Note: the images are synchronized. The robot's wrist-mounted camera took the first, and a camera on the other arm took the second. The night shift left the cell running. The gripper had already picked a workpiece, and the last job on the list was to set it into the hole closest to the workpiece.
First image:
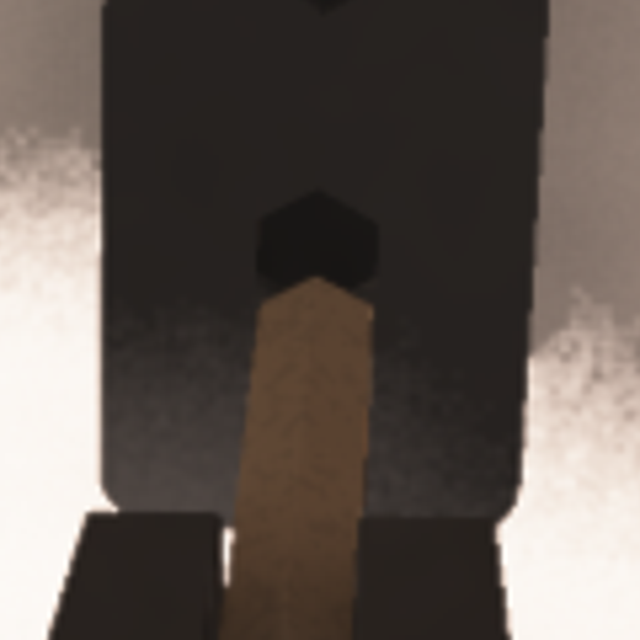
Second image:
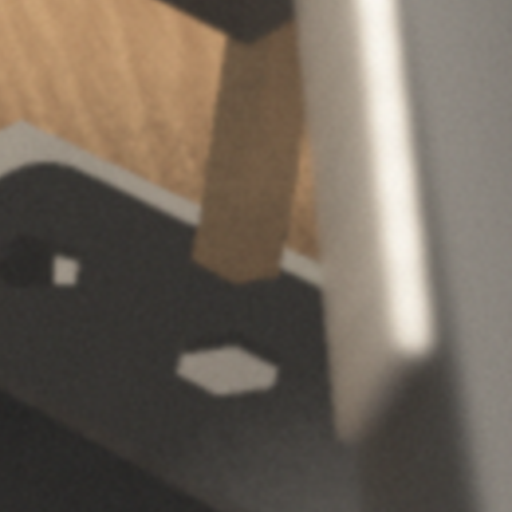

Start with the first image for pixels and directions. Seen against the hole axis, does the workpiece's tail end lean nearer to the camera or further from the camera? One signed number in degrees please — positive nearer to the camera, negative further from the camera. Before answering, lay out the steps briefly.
If it were straight, the workpiece would be seen about 28° from end-on
It's seen about 33° from end-on
Its tail end leans 33 - 28 = 5° further from the camera, so its tip points nearer to the camera
=> -5

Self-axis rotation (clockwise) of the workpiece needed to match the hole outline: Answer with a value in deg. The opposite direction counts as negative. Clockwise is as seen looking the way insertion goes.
2
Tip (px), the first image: [316, 329]
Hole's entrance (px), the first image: [316, 253]
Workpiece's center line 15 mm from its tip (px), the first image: [304, 461]
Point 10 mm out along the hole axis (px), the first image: [311, 318]
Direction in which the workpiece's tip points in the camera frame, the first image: [0.01, -0.35, 0.94]
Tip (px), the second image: [238, 256]
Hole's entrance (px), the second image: [227, 362]
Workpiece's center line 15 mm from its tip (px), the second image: [260, 118]
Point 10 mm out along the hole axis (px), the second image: [234, 271]
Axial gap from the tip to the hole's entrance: 11.4 mm
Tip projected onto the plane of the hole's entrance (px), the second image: [231, 361]
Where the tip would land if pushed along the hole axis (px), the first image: [322, 254]

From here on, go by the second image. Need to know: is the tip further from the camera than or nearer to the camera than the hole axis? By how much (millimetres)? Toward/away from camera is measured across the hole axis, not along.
0.3 mm further
